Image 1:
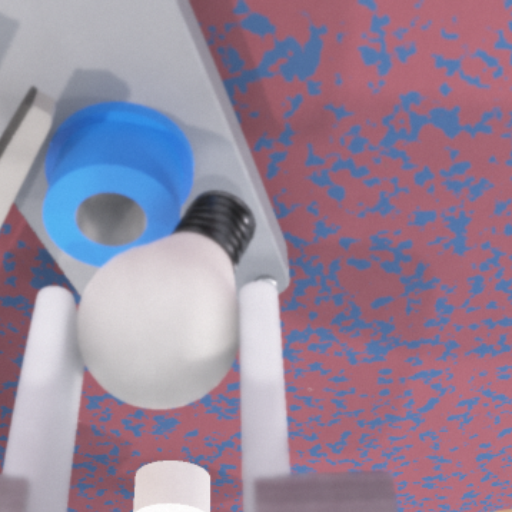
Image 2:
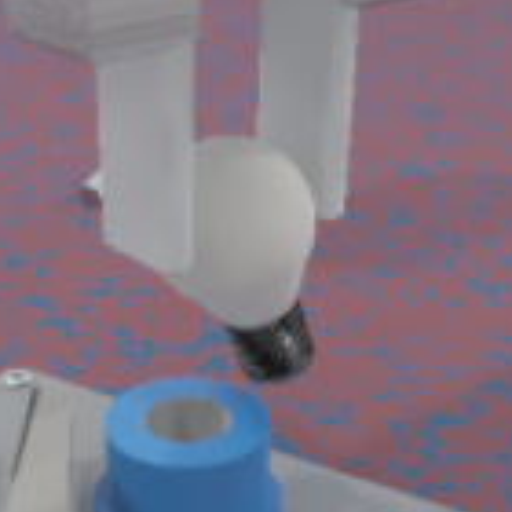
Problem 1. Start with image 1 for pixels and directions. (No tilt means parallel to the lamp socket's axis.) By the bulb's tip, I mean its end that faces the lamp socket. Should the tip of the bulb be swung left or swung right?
It should be swung left.
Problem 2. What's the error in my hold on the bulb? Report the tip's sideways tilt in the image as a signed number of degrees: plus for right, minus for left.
21°
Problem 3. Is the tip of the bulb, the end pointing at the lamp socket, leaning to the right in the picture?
Yes
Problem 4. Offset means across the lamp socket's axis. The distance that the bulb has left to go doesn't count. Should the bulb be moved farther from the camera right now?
Yes
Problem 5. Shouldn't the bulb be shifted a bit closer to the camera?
No
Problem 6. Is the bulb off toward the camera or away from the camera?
toward the camera
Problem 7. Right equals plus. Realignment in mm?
-19 mm
